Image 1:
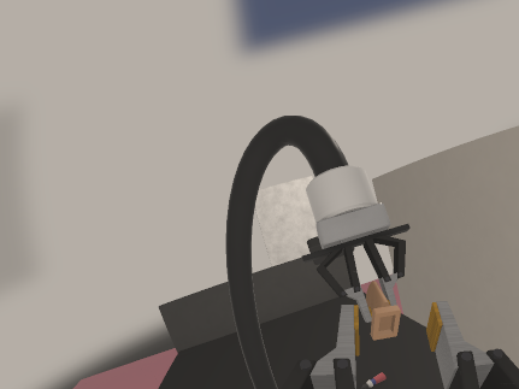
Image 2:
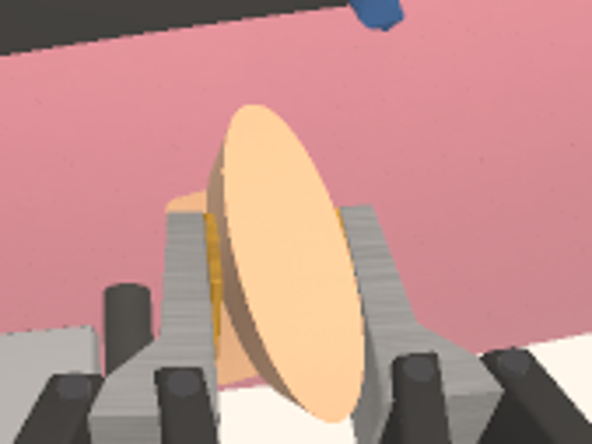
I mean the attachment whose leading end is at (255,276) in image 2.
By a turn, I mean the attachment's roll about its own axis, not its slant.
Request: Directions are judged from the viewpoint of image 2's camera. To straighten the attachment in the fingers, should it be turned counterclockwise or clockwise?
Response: Clockwise

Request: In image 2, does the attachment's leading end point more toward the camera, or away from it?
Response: Away
